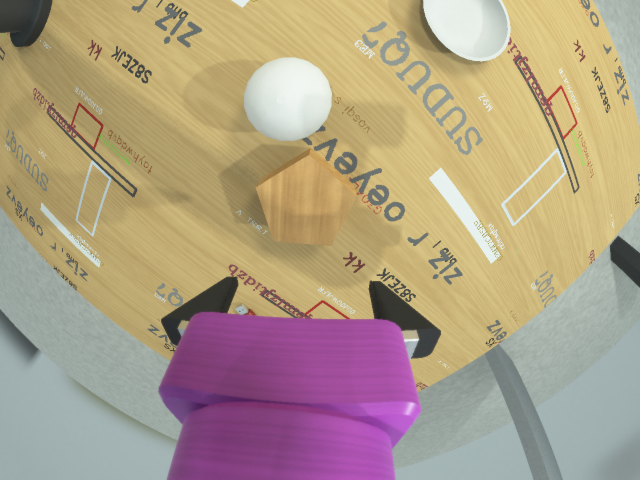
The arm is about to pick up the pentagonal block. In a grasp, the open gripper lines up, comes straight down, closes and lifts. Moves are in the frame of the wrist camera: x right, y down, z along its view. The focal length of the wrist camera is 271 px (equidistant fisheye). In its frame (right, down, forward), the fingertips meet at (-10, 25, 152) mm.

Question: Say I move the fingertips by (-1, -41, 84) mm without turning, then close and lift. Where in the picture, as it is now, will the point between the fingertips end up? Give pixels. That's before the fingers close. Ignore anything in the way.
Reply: (307, 220)

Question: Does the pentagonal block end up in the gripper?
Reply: Yes
